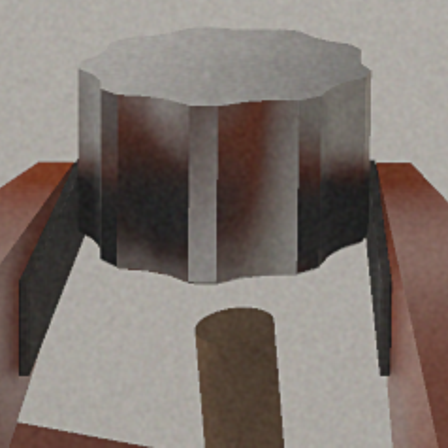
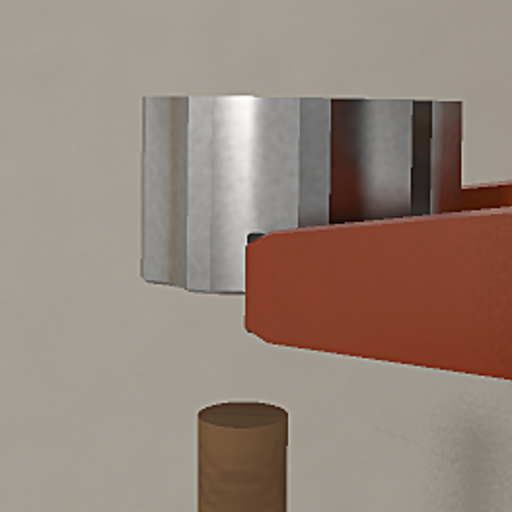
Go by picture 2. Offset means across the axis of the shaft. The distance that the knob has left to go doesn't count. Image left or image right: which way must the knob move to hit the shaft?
Image left

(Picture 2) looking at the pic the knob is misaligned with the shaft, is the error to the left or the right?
to the right

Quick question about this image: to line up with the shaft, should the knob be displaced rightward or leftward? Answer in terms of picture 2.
It should be displaced leftward.

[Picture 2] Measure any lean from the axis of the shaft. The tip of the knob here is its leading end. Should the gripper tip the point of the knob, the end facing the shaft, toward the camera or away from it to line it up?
Away from it
